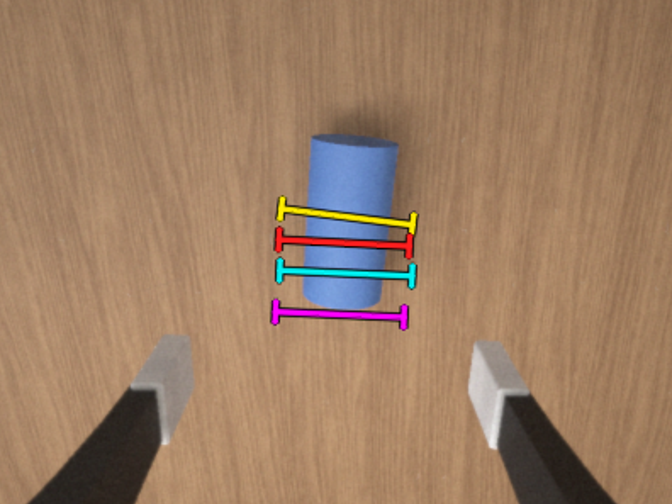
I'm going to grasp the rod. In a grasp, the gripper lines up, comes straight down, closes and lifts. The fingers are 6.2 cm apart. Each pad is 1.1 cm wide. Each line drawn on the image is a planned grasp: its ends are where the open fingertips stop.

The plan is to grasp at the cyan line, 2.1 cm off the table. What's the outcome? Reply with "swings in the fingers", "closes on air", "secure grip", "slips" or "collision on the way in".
secure grip
